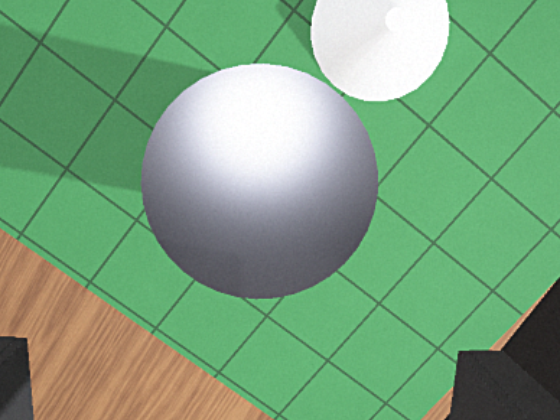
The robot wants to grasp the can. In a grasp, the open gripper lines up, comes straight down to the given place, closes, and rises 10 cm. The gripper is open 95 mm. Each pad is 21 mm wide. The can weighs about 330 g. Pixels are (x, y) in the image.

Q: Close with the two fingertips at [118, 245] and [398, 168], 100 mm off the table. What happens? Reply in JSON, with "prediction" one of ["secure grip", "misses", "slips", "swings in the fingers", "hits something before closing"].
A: {"prediction": "secure grip"}
